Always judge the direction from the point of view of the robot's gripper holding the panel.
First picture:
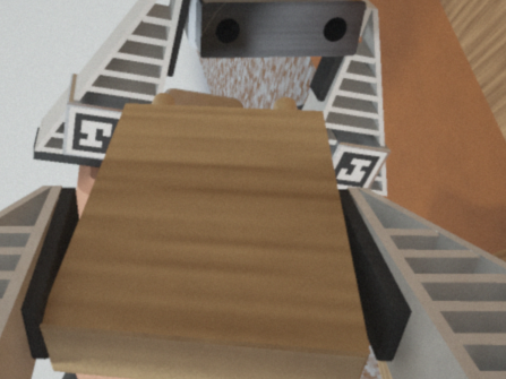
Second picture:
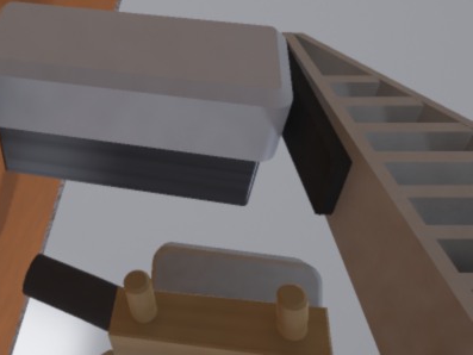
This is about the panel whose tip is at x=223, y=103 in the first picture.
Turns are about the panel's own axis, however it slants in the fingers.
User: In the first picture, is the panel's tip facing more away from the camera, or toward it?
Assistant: away

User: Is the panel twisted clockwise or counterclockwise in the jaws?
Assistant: counterclockwise

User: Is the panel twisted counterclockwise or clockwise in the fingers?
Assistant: counterclockwise
